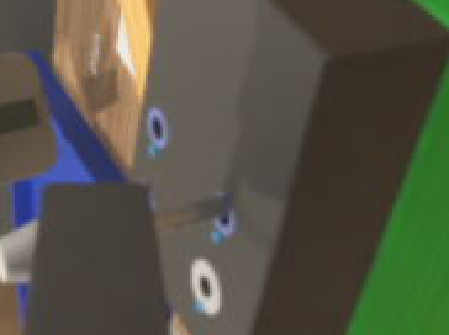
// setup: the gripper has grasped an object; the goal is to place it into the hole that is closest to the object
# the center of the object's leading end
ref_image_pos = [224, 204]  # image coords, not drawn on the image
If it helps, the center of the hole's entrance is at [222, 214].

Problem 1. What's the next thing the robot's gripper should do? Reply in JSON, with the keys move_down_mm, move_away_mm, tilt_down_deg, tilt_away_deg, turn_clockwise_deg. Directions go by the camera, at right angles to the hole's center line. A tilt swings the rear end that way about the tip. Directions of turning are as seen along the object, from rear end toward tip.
{"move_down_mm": 1.4, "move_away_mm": 1.5, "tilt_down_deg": -2, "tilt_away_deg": -2, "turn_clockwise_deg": 0}
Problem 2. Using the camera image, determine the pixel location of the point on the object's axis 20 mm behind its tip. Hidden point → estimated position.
[112, 233]
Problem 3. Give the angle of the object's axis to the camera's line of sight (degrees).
64
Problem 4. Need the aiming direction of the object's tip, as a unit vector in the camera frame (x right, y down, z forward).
[0.92, -0.22, 0.32]
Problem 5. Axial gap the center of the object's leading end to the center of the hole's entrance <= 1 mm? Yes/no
yes
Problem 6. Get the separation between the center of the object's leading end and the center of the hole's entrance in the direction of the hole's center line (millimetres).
0
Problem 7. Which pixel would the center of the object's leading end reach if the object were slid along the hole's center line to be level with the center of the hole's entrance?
[225, 204]
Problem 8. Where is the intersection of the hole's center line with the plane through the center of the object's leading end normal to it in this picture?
[221, 214]
